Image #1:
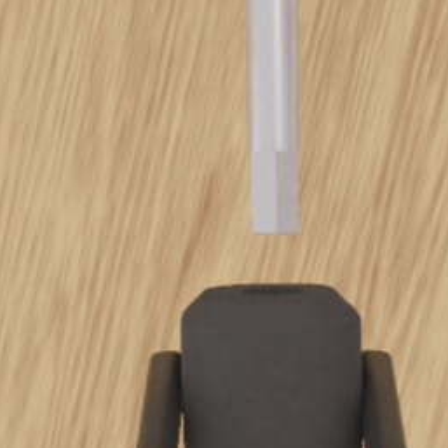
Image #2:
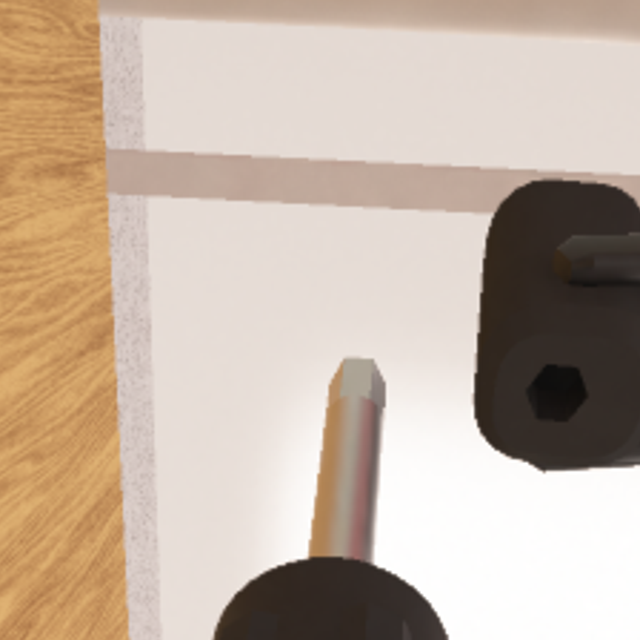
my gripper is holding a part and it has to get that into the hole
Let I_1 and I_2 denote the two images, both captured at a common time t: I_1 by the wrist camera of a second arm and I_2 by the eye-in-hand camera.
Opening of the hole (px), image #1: (272, 291)
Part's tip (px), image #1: (274, 232)
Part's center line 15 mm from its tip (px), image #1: (272, 106)
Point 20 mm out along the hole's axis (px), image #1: (268, 93)
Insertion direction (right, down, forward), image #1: [0.02, 0.99, 0.12]
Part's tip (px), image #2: (358, 381)
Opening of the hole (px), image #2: (556, 393)
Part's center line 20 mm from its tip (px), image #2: (349, 472)
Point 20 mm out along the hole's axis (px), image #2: (558, 483)
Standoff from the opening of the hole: 0.42 cm
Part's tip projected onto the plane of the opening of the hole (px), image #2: (361, 364)
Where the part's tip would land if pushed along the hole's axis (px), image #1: (275, 268)

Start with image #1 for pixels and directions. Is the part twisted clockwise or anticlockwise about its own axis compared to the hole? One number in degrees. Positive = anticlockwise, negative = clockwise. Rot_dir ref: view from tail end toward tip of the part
2

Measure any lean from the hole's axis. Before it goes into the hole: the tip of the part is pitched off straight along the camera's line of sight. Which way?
Away from the lens

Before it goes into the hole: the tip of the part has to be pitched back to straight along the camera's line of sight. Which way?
Toward the lens

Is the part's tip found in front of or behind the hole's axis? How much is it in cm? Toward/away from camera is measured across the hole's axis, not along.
2.24 cm behind

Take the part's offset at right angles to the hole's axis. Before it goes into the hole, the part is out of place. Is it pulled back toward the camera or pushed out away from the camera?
Pushed out

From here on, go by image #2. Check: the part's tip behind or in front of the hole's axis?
In front

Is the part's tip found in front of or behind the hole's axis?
In front

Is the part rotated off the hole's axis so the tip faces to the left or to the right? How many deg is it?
3° left

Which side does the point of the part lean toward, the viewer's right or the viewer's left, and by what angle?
The viewer's left, 3°
